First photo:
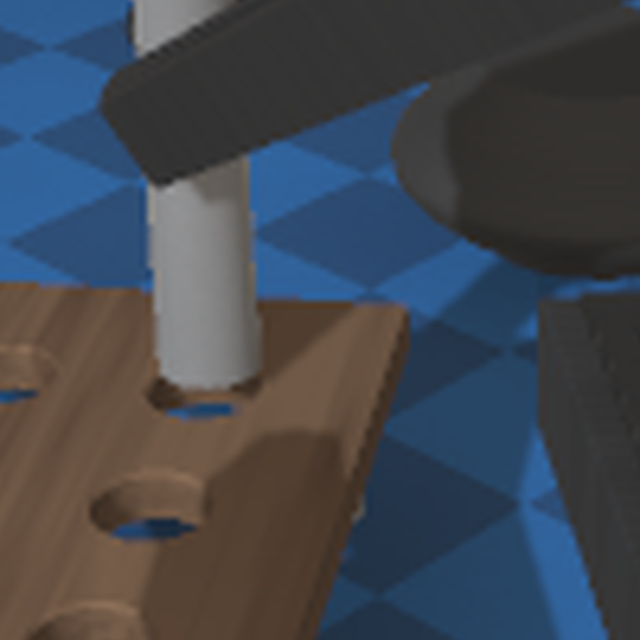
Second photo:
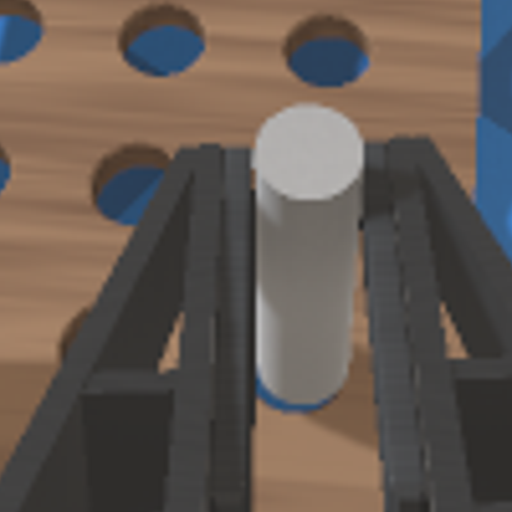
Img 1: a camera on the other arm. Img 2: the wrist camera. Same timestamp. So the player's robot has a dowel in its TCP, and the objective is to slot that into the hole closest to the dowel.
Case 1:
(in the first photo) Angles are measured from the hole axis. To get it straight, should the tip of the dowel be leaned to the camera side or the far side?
Lean it 2° to the far side.
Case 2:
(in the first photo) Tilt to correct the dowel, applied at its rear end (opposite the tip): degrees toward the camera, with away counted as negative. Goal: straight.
2°
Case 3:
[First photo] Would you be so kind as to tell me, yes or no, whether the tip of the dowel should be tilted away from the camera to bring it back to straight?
Yes
